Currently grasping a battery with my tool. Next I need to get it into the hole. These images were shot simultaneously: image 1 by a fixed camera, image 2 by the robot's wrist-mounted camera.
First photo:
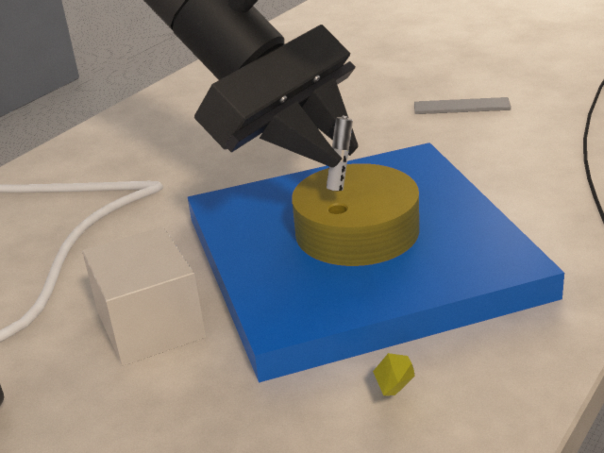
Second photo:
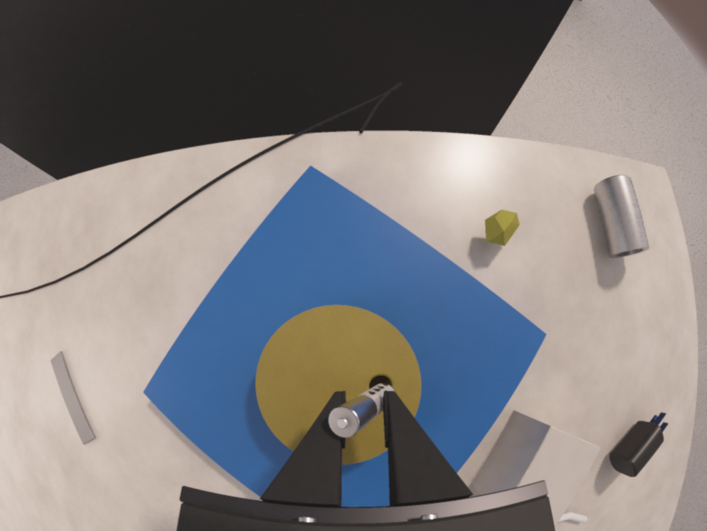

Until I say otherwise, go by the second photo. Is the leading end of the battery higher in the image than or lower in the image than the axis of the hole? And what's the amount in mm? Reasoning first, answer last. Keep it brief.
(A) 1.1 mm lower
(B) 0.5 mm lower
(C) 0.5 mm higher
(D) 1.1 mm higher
Leading end at (383, 394), hole at (380, 387)
Gap along the axis ≈ 13.5 mm
Pushed straight in, it lands at (380, 389)
Its miss has a component of 2.2 px down in the image
Scale that way ≈ 2.01 px/mm
Offset = 2.2 / 2.01 = 1.1 mm
Final answer: A
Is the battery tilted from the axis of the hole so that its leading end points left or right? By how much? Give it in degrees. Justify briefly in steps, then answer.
Leading end at (383, 394)
30 mm back along its center line: (359, 411)
If it were straight, that would be at (391, 411)
The difference has a component of 32.0 px left
At about 2.89 px/mm, that's 32.0 / 2.89 = 11.1 mm
Its tail end leans asin(11.1 / 30) = 22° that way, so its leading end points right
Final answer: 22° right
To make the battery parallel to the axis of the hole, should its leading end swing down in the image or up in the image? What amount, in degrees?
1° down
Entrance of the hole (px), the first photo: (337, 208)
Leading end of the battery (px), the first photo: (334, 189)
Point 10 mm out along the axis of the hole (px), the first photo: (336, 194)
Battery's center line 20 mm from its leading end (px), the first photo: (339, 157)
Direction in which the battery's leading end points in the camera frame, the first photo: [-0.13, 0.96, 0.23]
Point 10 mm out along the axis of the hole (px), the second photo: (382, 390)
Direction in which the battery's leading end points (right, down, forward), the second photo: [0.37, 0.18, 0.91]
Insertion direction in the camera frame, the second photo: [0.00, 0.21, 0.98]
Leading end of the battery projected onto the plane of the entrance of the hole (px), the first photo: (336, 208)
